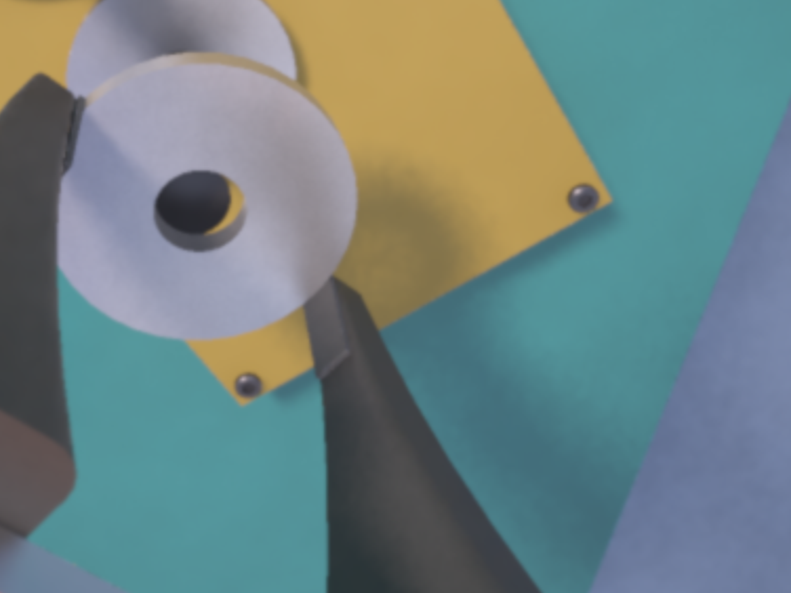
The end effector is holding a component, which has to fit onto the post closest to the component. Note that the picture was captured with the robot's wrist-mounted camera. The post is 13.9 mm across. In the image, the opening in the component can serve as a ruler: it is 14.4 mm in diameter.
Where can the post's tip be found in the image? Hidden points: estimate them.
(188, 200)
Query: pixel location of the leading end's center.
(198, 195)
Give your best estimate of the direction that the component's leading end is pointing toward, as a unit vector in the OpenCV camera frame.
[-0.02, -0.45, 0.89]
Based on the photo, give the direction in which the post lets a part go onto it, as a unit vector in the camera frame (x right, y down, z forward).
[-0.02, -0.45, 0.89]
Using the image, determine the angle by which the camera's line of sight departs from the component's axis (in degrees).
28
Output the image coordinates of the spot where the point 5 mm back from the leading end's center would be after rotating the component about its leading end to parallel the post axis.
(200, 210)
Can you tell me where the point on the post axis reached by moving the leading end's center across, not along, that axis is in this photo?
(189, 212)
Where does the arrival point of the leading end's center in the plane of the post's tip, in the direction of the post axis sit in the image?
(197, 183)
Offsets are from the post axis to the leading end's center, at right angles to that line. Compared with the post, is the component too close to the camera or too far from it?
Too close
